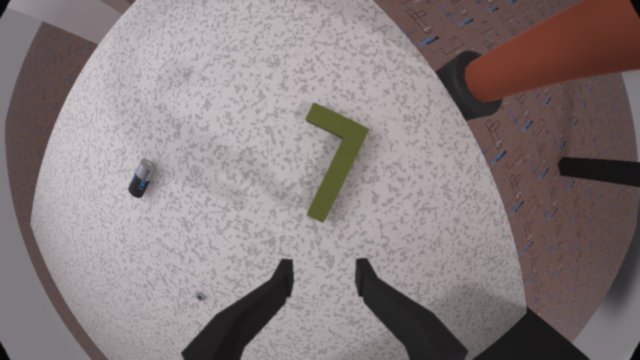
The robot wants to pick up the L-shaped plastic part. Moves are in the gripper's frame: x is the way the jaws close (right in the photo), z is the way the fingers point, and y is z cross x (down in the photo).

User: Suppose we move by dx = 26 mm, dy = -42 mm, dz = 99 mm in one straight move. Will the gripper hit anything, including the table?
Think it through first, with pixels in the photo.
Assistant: Path of the gripper's tip: (324, 270) to (347, 193)
Height above the table: 98 mm to -1 mm
After 87 mm, a finger hits the L-shaped plastic part at (319, 214).
Answer: Yes.

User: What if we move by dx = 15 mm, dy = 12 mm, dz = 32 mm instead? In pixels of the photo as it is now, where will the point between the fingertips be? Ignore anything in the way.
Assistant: (341, 265)

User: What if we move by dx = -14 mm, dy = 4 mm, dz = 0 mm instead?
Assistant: (305, 274)
